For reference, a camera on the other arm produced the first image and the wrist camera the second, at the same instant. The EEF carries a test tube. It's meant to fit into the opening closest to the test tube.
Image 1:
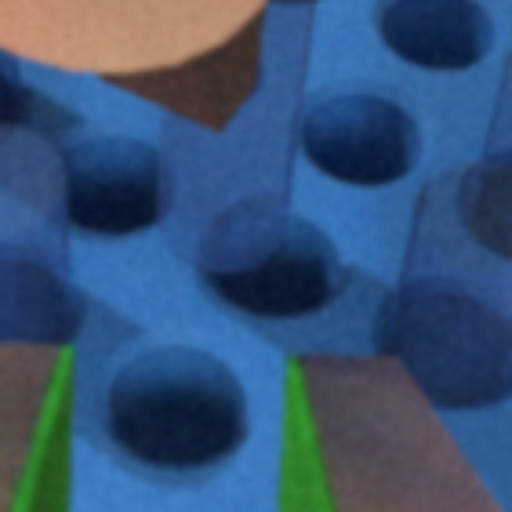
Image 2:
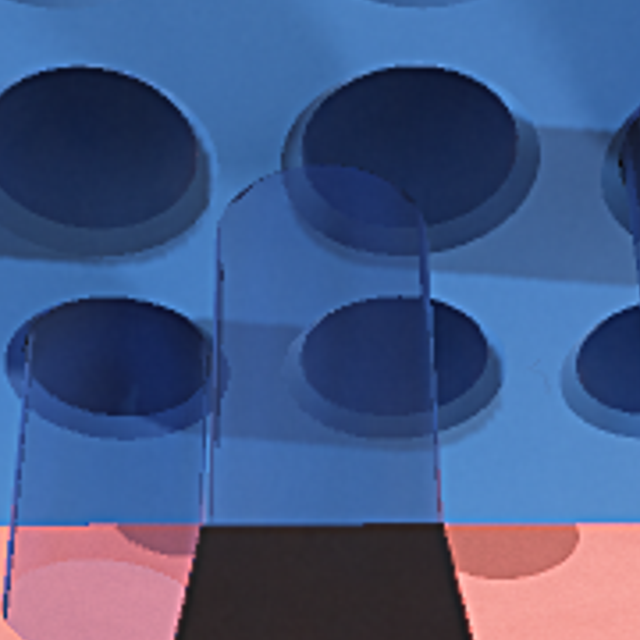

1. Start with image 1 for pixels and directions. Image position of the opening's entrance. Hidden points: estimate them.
(276, 255)
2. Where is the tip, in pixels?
(222, 225)
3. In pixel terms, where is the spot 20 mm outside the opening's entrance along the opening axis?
(287, 168)
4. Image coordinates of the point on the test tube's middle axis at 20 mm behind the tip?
(229, 134)
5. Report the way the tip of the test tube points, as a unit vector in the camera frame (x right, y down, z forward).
[-0.03, 0.61, 0.79]
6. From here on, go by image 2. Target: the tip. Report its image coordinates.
(321, 234)
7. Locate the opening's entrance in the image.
(410, 165)
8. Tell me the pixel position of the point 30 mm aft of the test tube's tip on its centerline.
(324, 519)
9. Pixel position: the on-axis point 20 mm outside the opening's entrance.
(418, 343)
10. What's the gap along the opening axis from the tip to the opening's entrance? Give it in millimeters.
5.3 mm
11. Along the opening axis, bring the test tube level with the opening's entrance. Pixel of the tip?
(320, 190)
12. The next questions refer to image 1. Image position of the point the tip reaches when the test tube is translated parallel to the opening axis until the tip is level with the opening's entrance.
(220, 246)
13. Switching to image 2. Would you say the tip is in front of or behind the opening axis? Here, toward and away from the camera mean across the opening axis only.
behind
